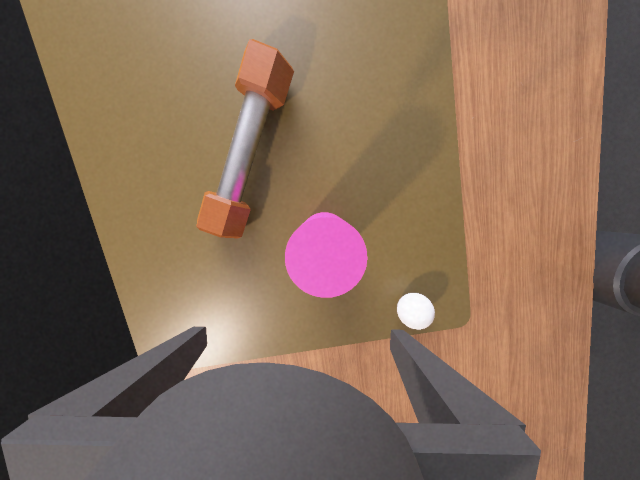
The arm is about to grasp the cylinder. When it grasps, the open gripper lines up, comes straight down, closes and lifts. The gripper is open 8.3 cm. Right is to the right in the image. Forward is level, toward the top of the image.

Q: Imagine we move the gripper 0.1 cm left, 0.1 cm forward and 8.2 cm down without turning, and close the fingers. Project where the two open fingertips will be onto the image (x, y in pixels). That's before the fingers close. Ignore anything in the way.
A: (257, 275) and (358, 277)

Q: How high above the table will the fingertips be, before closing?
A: 7.6 cm

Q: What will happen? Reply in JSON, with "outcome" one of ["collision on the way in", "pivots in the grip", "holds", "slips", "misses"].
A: {"outcome": "slips"}

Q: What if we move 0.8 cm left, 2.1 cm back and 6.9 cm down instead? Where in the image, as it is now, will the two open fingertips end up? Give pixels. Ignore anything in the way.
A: (245, 308) and (351, 310)

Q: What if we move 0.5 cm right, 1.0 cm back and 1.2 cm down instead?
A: (230, 340) and (392, 343)

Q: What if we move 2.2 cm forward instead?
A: (202, 288) and (392, 291)

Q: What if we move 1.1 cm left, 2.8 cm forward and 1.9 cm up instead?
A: (140, 293) and (379, 297)
